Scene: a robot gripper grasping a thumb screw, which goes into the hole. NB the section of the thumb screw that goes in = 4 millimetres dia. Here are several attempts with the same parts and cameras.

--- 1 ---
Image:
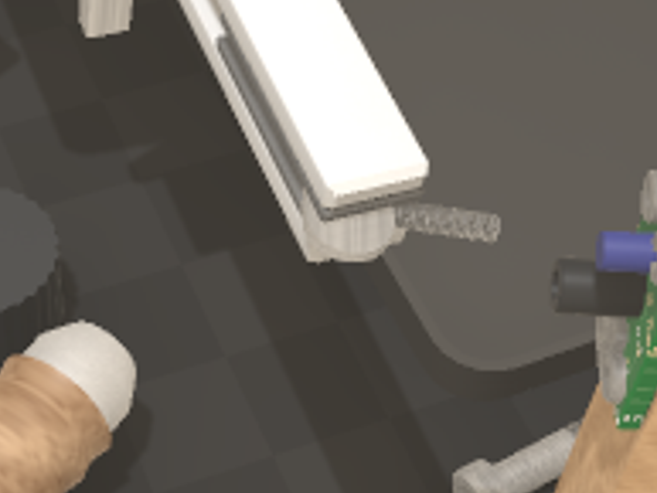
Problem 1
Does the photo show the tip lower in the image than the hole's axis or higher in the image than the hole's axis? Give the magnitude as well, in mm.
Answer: higher, 7.2 mm

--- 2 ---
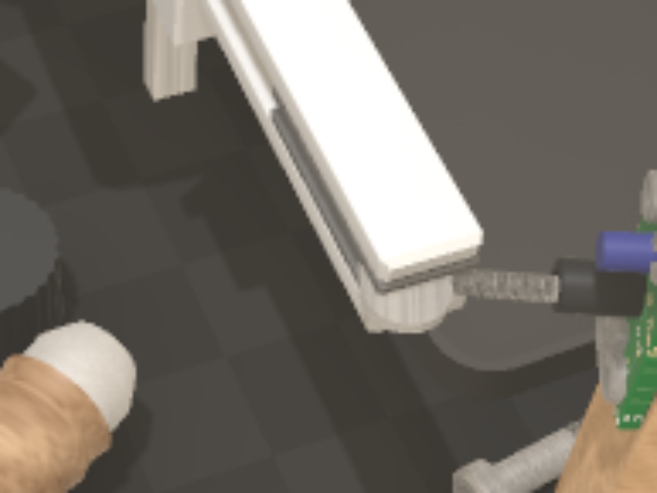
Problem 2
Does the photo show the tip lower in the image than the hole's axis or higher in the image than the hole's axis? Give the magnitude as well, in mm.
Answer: lower, 0.5 mm
